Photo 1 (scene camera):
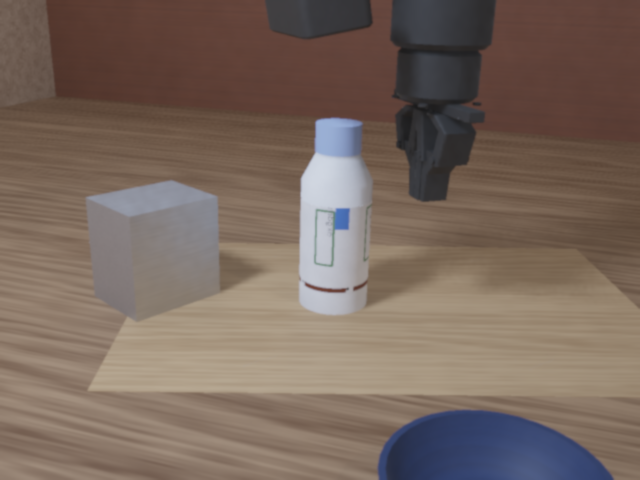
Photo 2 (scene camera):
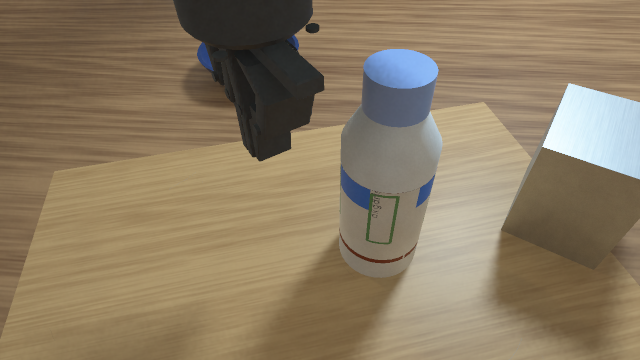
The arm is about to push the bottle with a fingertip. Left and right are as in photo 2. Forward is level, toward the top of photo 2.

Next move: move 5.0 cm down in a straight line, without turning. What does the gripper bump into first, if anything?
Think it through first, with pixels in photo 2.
Path of the gripper's tip: [266, 143] to [277, 211]
Height above the table: 7.7 cm to 2.7 cm
Nothing is in the way.
Answer: Nothing
